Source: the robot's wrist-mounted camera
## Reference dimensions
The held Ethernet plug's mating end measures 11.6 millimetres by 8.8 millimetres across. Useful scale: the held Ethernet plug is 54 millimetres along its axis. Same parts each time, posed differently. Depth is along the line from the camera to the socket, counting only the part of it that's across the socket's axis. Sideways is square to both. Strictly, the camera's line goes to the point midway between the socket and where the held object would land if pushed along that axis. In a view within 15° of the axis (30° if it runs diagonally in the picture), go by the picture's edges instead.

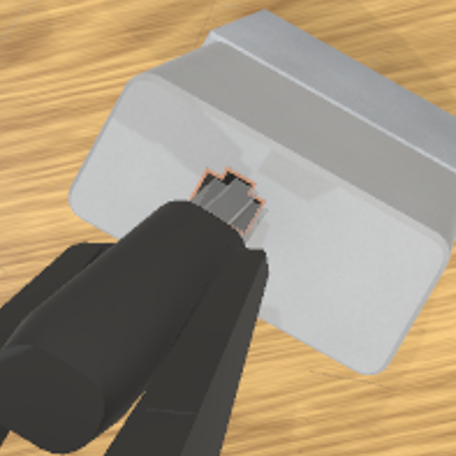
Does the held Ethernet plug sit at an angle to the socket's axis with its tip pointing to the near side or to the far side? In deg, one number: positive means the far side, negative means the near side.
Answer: -1.7
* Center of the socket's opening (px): (226, 202)

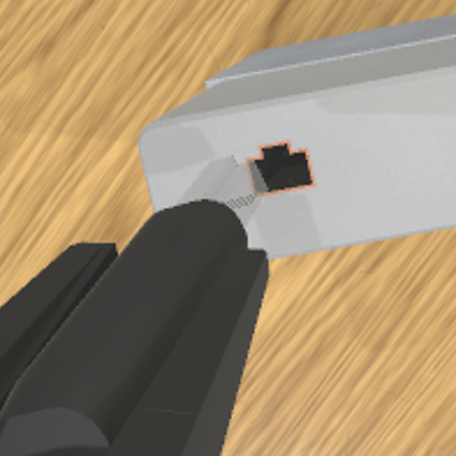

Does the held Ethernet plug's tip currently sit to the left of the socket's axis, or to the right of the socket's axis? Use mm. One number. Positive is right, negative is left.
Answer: -4.1

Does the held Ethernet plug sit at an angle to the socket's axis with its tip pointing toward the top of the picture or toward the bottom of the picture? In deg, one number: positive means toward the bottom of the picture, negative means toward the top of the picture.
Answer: -13.3
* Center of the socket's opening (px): (280, 172)

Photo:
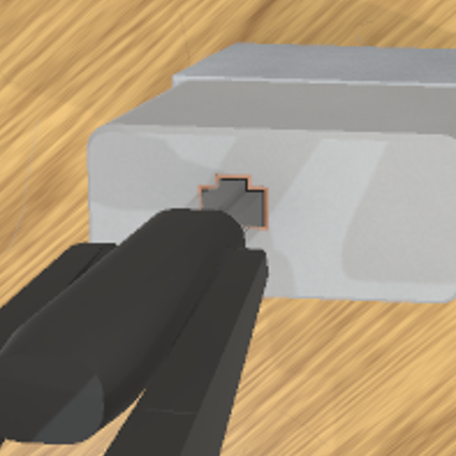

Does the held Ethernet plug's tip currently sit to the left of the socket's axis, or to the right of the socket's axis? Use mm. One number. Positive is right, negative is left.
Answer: 0.0

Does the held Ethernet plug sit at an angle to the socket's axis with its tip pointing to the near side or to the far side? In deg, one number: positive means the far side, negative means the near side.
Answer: 0.0
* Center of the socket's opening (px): (233, 207)

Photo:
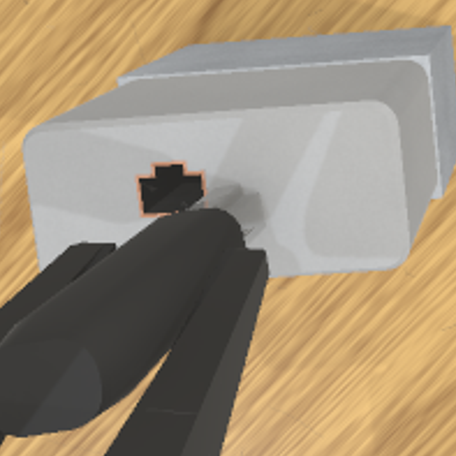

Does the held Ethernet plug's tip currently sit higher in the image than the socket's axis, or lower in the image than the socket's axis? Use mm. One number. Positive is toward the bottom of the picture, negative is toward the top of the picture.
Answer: 10.6
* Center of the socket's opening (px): (172, 194)

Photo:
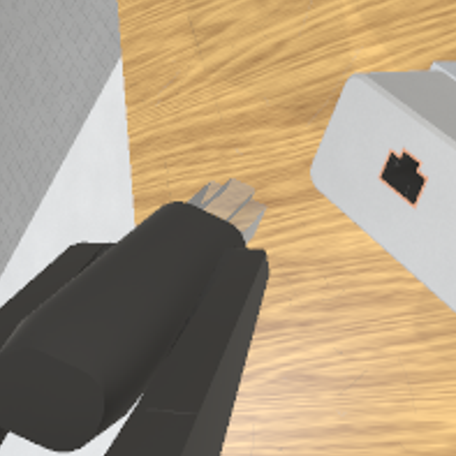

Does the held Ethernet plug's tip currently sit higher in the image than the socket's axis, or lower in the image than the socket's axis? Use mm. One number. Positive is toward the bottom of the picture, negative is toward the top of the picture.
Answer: -1.1

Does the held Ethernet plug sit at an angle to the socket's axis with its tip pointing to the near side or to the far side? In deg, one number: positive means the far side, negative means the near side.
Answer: 25.2
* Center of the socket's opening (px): (402, 178)

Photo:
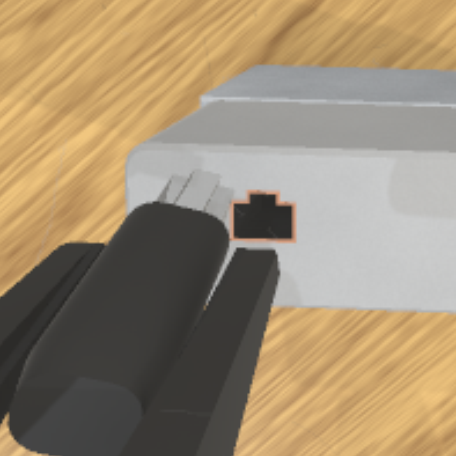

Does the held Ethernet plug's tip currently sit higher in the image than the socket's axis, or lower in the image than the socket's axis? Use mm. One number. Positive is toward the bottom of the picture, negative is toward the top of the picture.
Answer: -12.0

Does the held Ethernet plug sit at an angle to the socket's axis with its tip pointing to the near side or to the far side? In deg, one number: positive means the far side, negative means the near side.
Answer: 2.7
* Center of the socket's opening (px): (263, 221)

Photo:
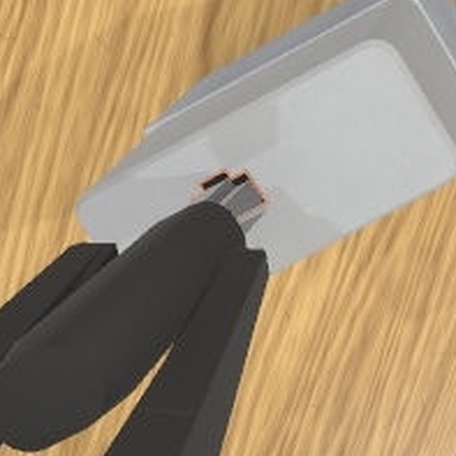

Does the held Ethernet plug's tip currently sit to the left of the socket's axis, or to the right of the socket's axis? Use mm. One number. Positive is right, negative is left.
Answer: 1.4

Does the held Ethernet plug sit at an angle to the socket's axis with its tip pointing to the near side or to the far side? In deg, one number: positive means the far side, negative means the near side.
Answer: 2.6
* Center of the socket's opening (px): (229, 201)

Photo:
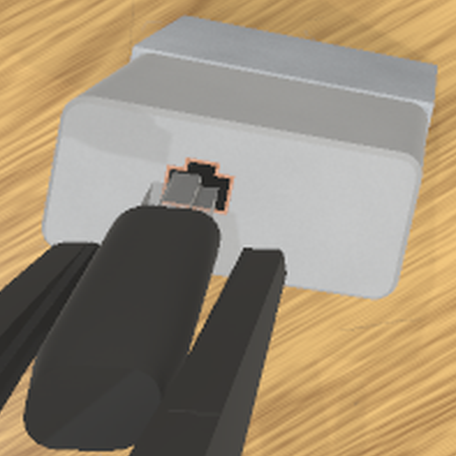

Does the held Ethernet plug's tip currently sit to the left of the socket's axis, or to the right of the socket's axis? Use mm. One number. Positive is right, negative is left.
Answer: 1.4

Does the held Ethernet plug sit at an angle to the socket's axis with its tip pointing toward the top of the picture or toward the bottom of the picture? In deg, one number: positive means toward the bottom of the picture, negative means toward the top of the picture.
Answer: -2.0
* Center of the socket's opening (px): (197, 189)
